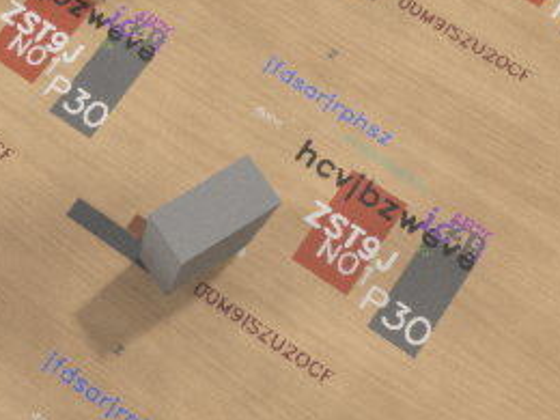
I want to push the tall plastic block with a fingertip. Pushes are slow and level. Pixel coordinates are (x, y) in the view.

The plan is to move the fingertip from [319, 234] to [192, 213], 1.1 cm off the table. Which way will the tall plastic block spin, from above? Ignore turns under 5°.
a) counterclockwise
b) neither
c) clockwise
a
